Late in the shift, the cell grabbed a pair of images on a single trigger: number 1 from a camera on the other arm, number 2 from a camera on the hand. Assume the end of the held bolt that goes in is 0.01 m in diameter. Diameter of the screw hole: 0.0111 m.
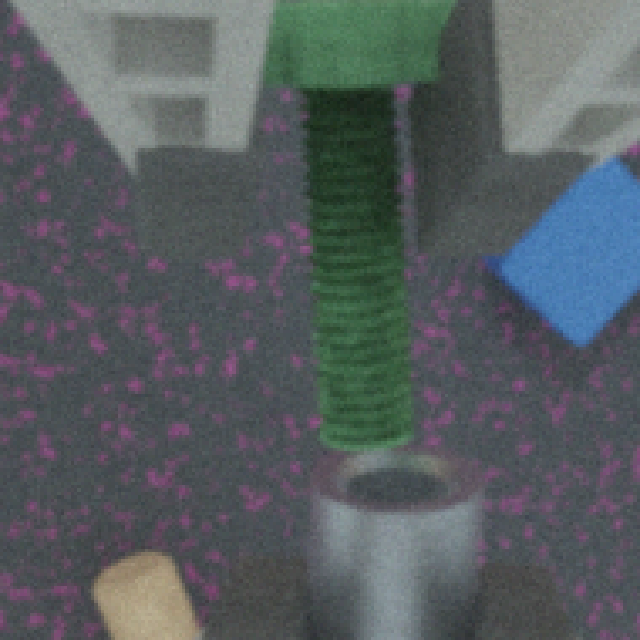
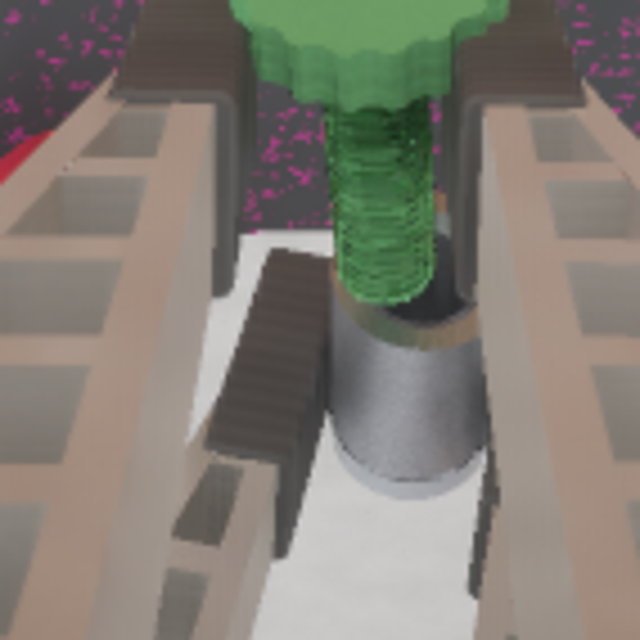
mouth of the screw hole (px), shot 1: (397, 476)
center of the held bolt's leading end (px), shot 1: (367, 436)
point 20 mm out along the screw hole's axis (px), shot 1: (403, 298)
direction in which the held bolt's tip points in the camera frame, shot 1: [0.03, 0.94, 0.34]
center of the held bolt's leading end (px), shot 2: (386, 265)
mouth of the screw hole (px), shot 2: (423, 267)
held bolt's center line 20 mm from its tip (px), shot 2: (378, 130)
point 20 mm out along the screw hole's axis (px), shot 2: (432, 149)
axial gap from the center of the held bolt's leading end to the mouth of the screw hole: 6.5 mm
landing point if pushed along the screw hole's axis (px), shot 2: (384, 301)
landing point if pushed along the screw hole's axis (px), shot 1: (366, 492)
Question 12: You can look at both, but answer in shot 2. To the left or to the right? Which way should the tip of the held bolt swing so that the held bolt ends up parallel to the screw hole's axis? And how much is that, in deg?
4 degrees left
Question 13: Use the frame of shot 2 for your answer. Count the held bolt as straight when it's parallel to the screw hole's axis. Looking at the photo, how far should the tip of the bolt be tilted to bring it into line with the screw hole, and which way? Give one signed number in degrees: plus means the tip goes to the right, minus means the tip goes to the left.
-4°
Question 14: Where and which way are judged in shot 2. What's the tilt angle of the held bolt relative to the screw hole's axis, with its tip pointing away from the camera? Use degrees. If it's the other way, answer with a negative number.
-3
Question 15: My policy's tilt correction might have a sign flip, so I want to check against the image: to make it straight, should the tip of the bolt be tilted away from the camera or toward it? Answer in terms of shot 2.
The tip should be tilted away from the camera.
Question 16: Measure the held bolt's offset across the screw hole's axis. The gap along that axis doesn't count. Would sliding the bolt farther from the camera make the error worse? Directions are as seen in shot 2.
No
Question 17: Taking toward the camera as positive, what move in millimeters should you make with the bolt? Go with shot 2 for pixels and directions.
-4.2 mm
